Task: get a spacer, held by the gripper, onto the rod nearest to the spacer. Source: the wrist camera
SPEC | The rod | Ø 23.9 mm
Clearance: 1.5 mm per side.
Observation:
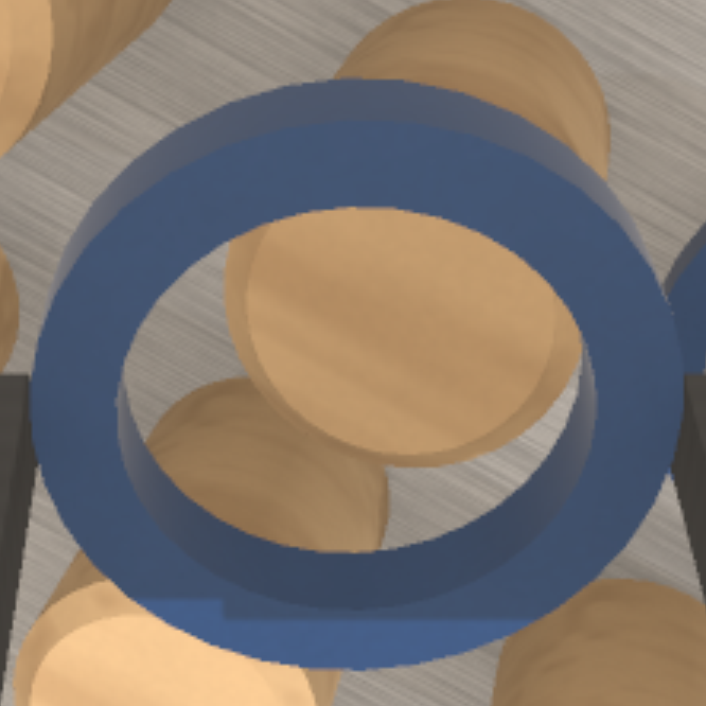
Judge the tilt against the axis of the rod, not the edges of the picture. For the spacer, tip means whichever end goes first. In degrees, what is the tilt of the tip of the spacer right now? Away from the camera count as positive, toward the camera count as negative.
-4°
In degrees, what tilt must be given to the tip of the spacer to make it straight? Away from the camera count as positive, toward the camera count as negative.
+4°
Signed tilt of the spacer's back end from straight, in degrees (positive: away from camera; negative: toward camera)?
+4°
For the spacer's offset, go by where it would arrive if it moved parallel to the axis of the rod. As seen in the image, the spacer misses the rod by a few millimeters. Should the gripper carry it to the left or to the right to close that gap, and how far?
To the right, 1.4 mm
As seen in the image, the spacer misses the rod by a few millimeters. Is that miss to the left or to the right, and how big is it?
To the left, 1.4 mm
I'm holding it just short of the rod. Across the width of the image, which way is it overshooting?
To the left.
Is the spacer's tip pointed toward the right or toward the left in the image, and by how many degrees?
Toward the left, 13°
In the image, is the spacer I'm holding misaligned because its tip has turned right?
No
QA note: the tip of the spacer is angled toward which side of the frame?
Left
